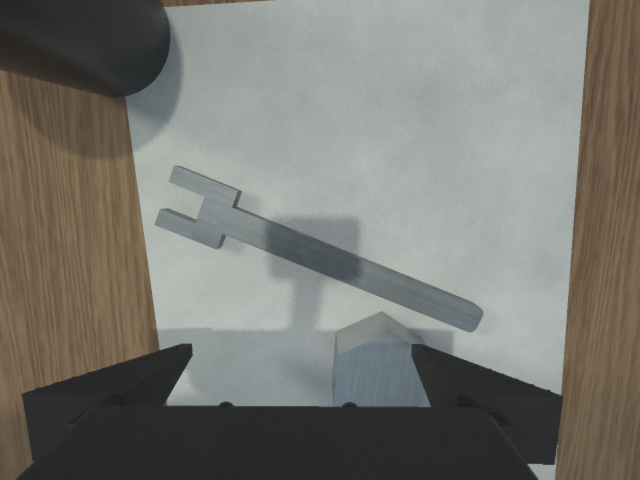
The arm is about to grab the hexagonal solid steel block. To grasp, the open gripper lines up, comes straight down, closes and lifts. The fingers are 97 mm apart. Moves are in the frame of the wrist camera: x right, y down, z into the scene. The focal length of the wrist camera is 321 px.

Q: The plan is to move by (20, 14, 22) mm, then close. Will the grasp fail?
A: No.
